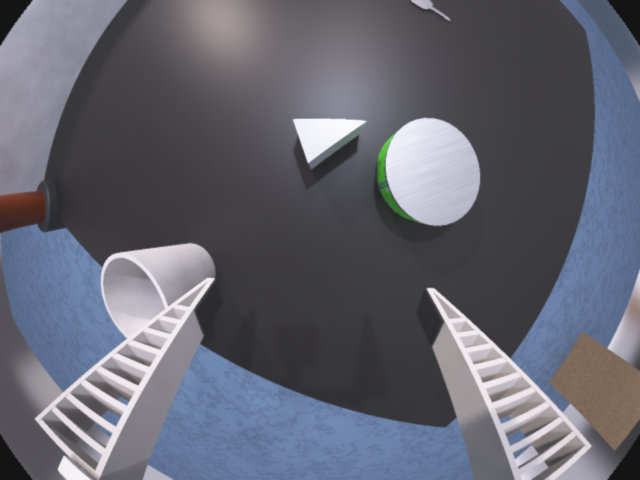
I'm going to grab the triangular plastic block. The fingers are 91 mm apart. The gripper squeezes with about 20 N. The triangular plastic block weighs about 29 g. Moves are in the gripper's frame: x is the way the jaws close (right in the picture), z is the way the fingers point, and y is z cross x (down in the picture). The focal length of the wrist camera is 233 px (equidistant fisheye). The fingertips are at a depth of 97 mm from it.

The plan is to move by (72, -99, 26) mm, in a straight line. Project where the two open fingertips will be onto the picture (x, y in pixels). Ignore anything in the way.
(390, 70) and (534, 116)

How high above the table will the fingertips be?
109 mm

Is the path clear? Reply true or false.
true

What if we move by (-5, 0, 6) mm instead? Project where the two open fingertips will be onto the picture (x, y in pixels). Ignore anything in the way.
(215, 283) and (406, 293)

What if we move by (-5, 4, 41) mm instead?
(239, 256) and (389, 263)

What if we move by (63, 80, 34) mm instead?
(340, 351) and (447, 345)

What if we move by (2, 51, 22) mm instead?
(251, 332) and (390, 338)
